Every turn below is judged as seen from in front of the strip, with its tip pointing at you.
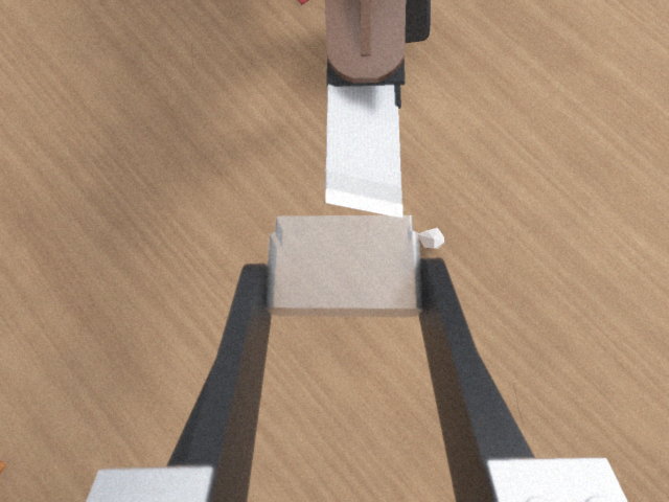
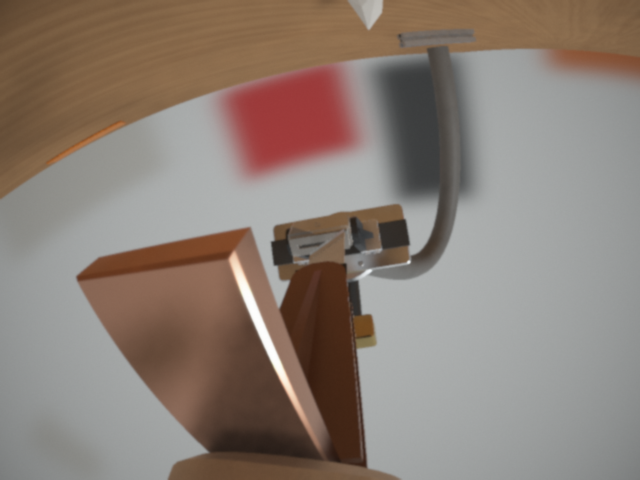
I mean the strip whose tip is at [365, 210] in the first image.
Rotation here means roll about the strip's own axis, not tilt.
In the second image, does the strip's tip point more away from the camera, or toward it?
away
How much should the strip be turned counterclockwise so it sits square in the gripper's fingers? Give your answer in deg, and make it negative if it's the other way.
28
